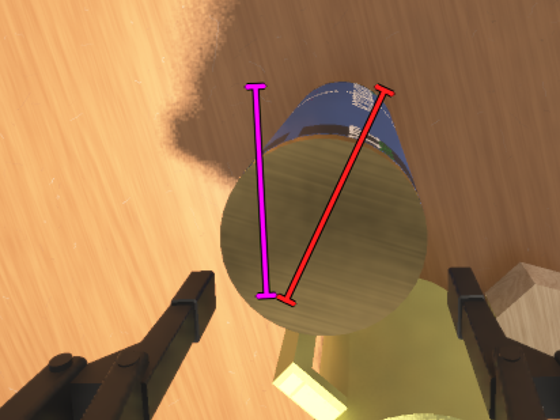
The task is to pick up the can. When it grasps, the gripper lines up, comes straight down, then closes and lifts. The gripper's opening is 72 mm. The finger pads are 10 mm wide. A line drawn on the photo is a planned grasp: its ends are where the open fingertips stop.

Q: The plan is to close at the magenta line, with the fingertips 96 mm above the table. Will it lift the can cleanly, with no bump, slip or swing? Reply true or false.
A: false
